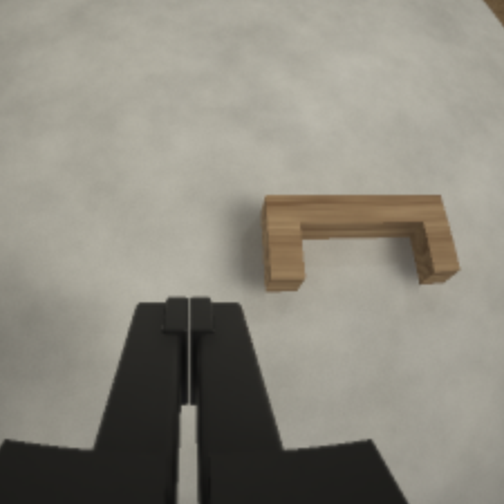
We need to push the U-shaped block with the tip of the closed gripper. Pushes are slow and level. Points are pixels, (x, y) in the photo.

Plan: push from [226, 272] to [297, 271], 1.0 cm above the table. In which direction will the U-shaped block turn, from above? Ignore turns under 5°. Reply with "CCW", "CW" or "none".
CCW

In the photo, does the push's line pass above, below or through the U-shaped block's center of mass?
Below it

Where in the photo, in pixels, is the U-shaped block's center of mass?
[359, 230]

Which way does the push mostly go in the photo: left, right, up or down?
right
